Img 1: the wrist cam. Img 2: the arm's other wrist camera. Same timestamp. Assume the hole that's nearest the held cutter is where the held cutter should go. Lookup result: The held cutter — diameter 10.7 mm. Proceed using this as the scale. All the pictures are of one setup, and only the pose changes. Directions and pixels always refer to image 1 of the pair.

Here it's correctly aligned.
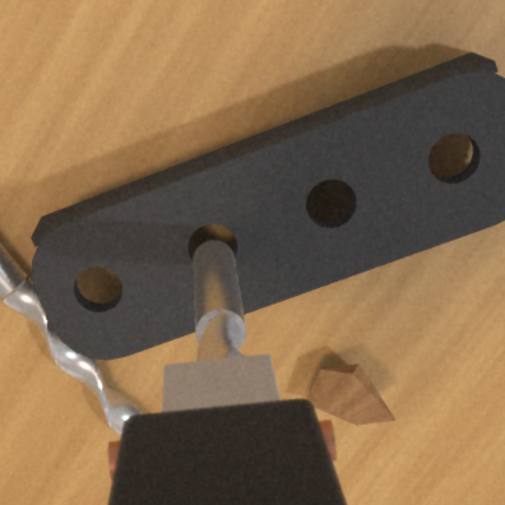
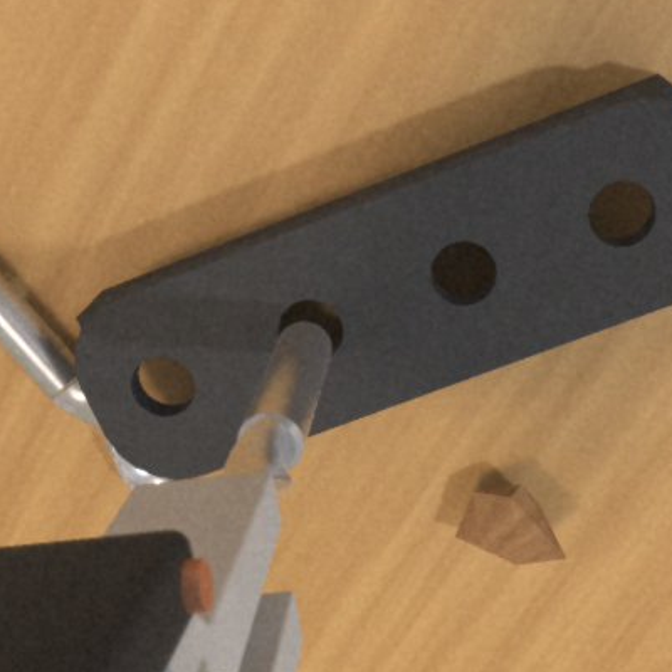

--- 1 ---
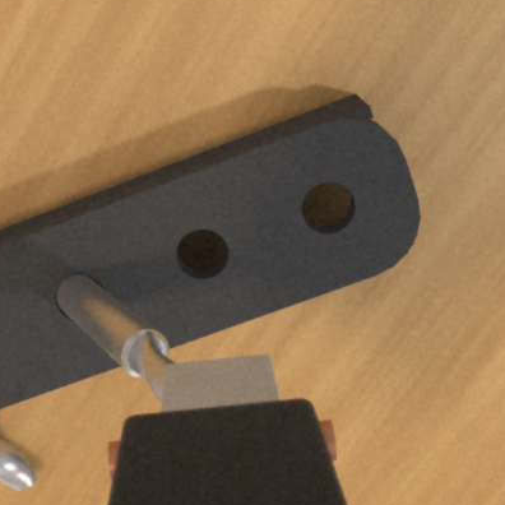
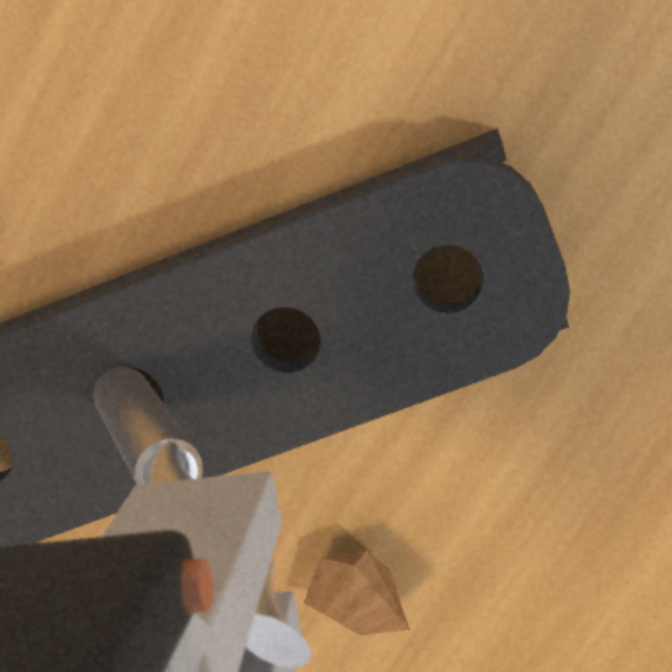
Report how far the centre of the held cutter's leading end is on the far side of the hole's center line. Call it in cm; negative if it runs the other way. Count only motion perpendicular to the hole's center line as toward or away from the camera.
-0.2
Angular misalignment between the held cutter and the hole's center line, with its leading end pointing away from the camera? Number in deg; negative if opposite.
11.7
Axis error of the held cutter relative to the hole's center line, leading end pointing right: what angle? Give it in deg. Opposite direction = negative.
-20.9
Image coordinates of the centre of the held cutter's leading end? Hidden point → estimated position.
(75,294)
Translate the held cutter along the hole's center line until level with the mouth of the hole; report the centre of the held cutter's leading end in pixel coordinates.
(76,291)
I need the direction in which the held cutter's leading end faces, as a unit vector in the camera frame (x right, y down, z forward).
[-0.39, -0.24, 0.89]

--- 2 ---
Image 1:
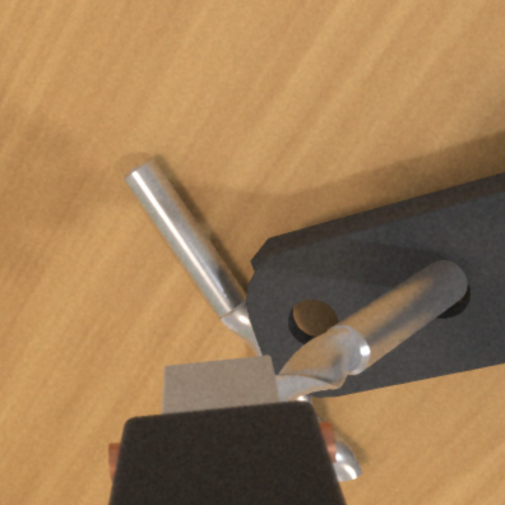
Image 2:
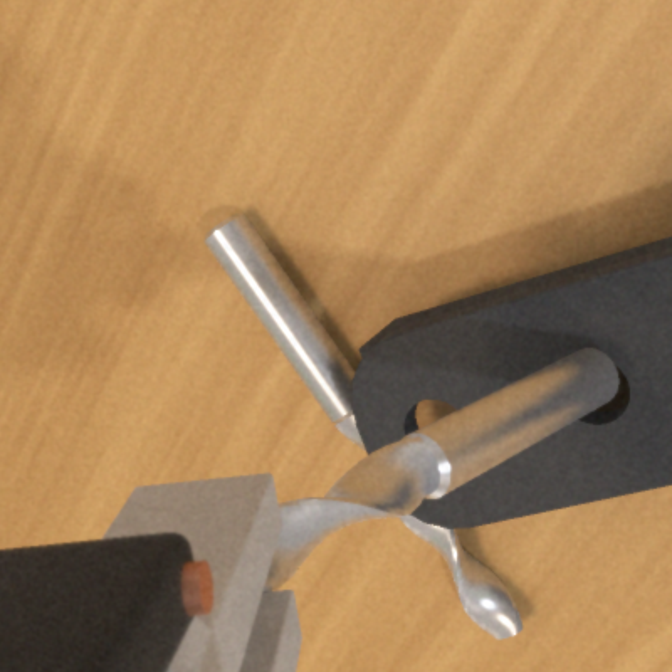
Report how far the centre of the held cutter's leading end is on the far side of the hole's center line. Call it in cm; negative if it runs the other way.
-0.5
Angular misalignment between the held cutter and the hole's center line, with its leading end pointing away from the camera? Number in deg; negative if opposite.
-2.2
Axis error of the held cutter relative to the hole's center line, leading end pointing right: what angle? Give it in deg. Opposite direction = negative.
20.3
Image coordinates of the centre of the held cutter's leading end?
(447,280)
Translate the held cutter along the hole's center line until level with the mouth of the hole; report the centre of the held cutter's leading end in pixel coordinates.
(448,275)
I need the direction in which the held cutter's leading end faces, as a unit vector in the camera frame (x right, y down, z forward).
[0.63, -0.29, 0.72]

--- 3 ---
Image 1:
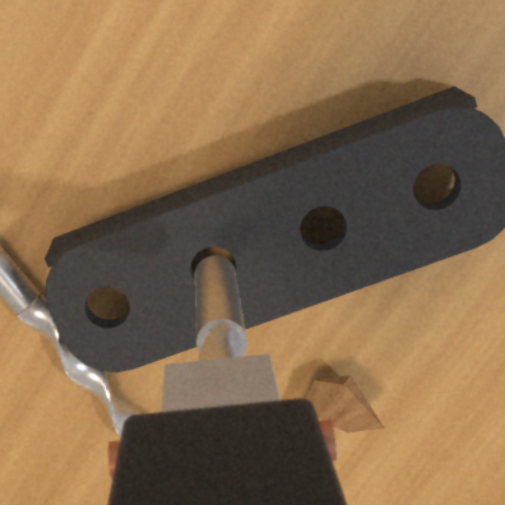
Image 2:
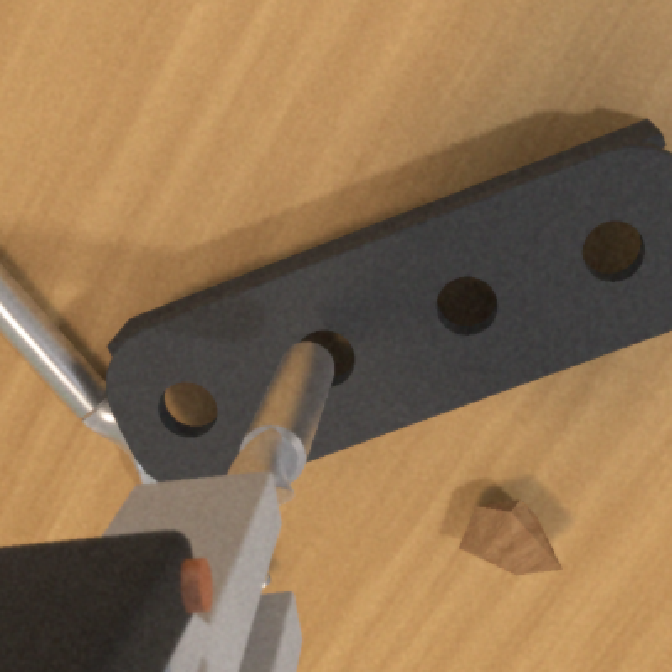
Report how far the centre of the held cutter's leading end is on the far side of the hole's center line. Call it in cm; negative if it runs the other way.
-0.8
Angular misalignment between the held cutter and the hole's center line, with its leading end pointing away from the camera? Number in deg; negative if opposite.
2.3
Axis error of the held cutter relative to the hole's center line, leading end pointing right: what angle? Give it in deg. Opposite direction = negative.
0.0
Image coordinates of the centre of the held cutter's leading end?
(215,274)
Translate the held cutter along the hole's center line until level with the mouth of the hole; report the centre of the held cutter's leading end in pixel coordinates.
(212,243)
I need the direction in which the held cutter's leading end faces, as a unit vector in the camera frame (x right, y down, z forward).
[0.01, -0.30, 0.95]

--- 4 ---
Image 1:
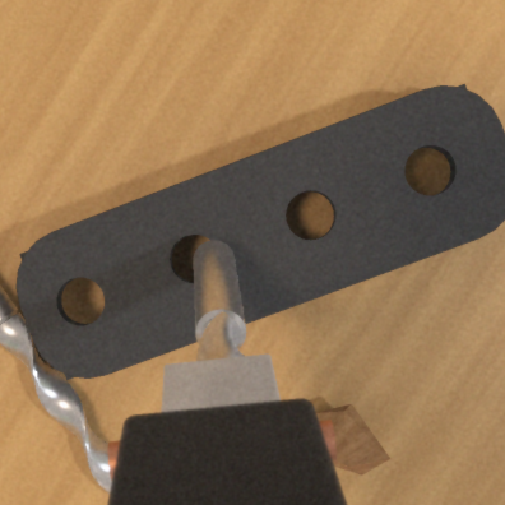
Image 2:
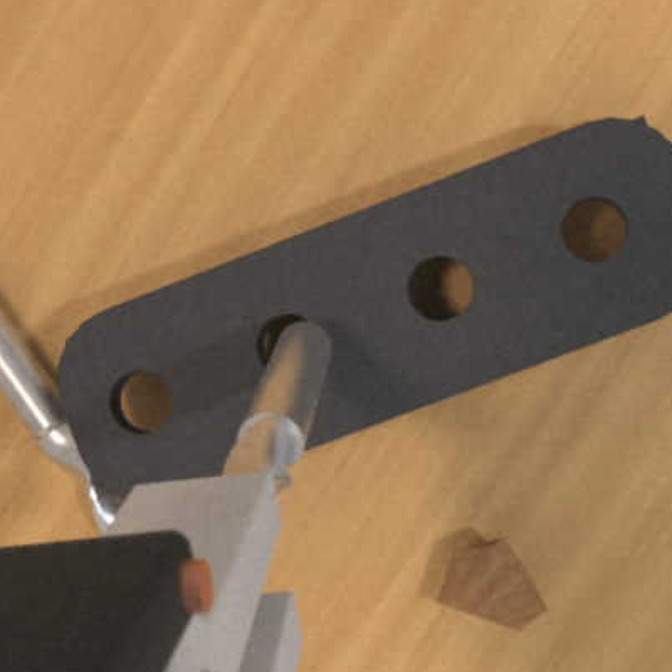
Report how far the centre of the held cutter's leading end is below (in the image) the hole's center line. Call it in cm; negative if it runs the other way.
0.0
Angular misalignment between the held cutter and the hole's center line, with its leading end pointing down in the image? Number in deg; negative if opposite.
-17.7
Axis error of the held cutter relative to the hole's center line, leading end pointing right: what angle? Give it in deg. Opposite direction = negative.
-3.9
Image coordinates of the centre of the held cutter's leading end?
(213,258)
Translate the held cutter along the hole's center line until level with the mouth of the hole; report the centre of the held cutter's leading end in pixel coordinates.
(215,258)
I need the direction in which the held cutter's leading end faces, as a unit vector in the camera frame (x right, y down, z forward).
[0.01, -0.34, 0.94]
